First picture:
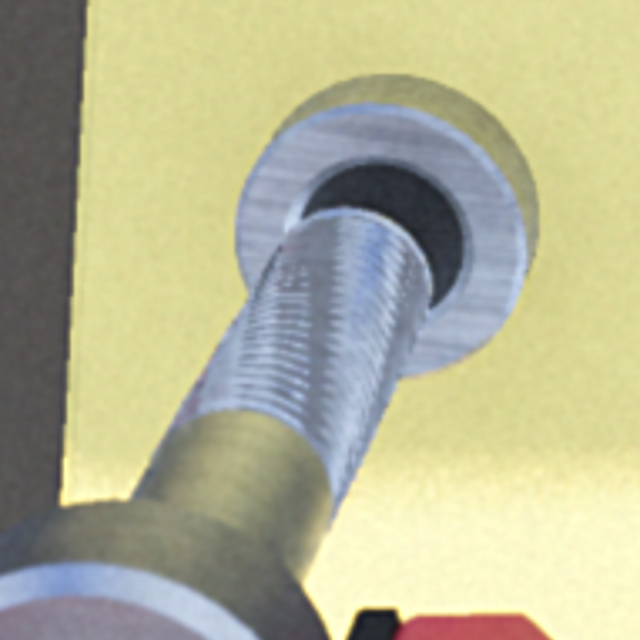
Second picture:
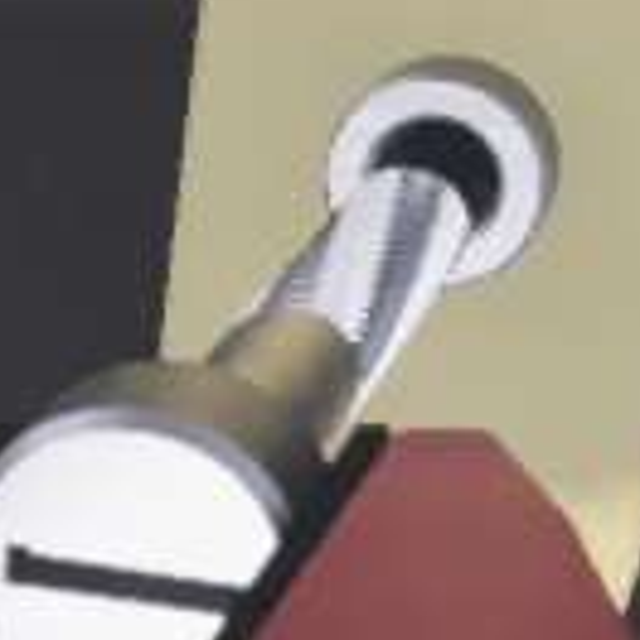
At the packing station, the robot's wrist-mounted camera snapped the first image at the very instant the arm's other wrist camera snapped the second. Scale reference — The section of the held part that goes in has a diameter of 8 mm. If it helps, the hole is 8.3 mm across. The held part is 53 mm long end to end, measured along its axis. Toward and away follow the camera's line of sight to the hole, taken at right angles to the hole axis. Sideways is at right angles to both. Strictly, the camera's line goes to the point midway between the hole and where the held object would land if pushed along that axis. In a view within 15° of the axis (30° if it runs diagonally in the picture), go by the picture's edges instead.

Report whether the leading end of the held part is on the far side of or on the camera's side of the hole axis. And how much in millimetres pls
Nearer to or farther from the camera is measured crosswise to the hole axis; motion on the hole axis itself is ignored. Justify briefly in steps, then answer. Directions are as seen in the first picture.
The first picture: tip at (352, 283), hole at (379, 247)
The second picture: tip at (407, 225), hole at (433, 183)
Let g be the gap along the axis, d the offset away from the first picture's camera, and s the offset to the right in the first picture
s ≈ -0.3 mm
In the first picture it looks 2.1 mm out along the axis: 0.35 g + 0.94 d = 2.1
In the second picture it looks 3.0 mm out along the axis: 0.34 g - 0.93 d + 0.14 s = 3.0
Solving: g = 7.5 mm, d = -0.5 mm
=> Camera's side, 0.5 mm
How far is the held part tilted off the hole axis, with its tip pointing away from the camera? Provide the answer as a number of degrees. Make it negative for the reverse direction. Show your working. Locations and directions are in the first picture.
Tip at (352, 283)
30 mm back along its center line: (227, 521)
If it were straight, that would be at (227, 521)
The difference has a component of 0.0 px towards the camera
At about 22.64 px/mm, that's 0.0 / 22.64 = 0.0 mm
Its tail end leans asin(0.0 / 30) = 0° that way
=> 0
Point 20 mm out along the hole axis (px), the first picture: (306, 386)
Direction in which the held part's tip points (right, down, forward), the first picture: [0.00, -0.36, 0.93]
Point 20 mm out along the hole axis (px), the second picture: (357, 277)
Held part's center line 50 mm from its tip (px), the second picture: (148, 550)
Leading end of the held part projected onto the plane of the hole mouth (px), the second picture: (434, 192)
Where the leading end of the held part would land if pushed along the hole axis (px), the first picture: (377, 235)
